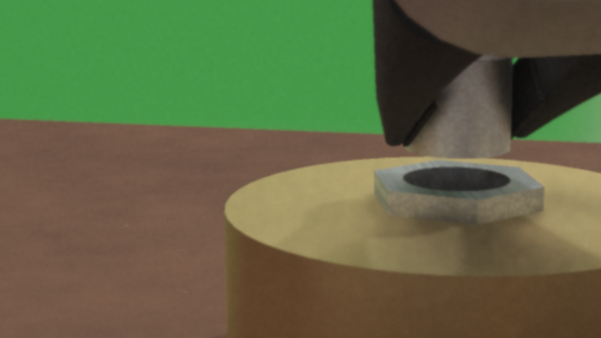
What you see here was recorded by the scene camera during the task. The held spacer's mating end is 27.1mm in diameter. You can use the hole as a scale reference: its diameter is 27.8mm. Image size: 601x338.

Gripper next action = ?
It's lined up and straight, so push it straight in.
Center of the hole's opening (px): (456, 178)
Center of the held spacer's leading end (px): (457, 147)
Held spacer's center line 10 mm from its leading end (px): (457, 109)
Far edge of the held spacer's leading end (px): (457, 137)
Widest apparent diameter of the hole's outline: 108 px
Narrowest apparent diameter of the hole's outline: 24 px
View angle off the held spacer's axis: 78.2 degrees
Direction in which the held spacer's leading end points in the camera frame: [0.01, 0.98, 0.20]
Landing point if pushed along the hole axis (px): (456, 178)
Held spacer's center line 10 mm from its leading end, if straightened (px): (457, 109)
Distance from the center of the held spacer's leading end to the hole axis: 0.0 mm
